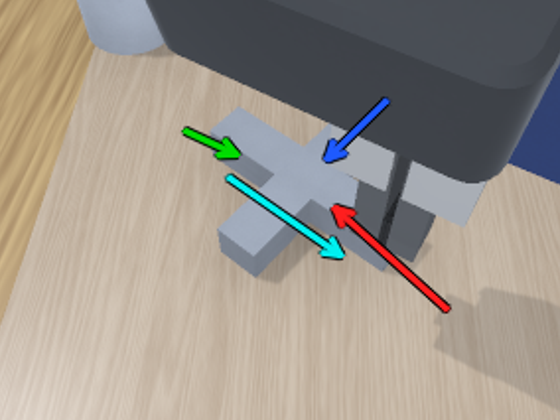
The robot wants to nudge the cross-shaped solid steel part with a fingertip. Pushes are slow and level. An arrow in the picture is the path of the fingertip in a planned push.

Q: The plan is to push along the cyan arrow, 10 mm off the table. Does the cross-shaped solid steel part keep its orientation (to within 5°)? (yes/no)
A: no
